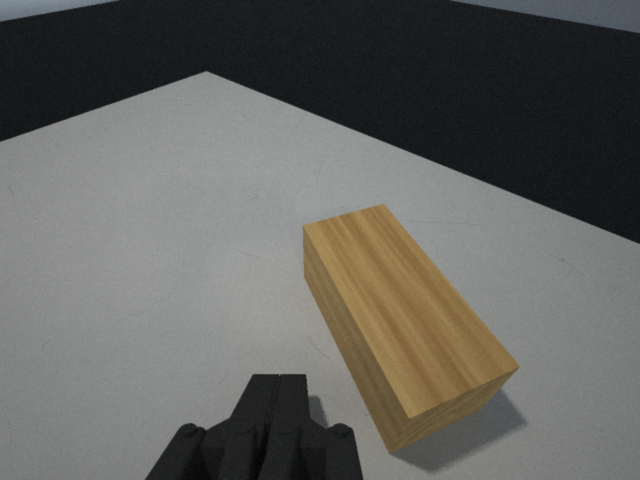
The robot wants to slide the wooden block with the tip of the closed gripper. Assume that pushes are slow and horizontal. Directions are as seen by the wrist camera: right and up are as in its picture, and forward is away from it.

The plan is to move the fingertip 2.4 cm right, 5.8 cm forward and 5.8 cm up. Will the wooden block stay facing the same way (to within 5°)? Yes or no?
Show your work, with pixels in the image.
The push goes from (279, 393) to (334, 241).
In the image, it goes mostly up.
The center of mass is at (386, 311). Projected to the push's height, it's at (383, 322).
The push's line passes left of the center of mass.
Pushing up, left of the center of mass, turns it clockwise.
Answer: No

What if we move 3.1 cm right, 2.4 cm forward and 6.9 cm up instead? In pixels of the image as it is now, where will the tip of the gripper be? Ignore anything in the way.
(353, 218)

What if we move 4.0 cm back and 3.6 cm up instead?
(262, 327)
